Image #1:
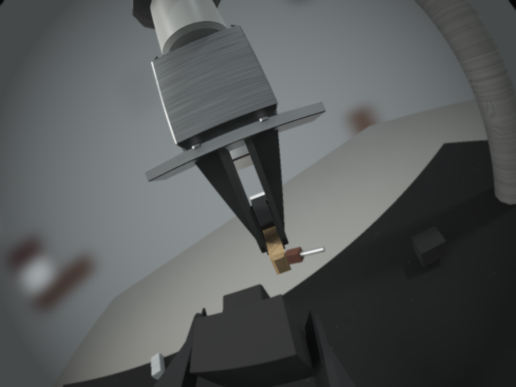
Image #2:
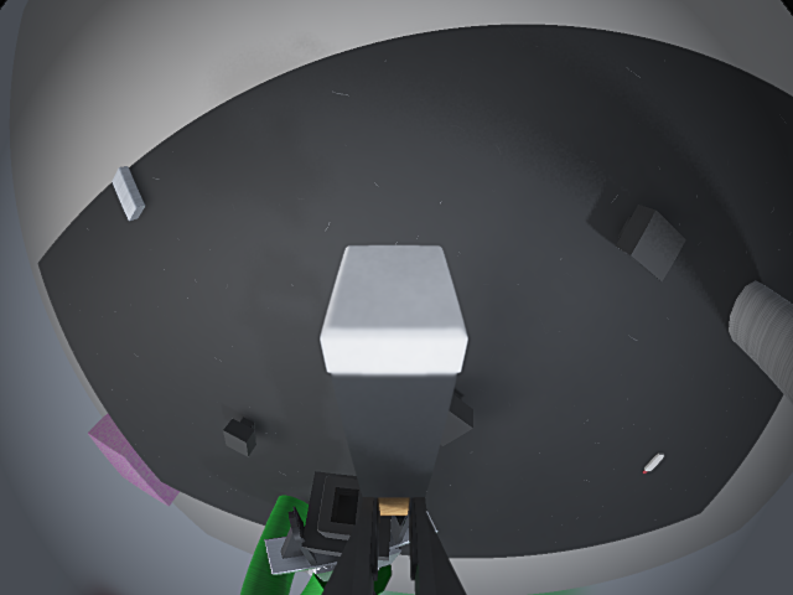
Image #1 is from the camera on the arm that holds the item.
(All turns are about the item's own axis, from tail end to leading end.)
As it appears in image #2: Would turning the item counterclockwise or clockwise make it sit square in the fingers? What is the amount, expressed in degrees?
23° counterclockwise

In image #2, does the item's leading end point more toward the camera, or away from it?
toward

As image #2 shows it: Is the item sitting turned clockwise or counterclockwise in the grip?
clockwise

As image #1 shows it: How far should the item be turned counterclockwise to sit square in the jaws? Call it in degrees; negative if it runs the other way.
-23
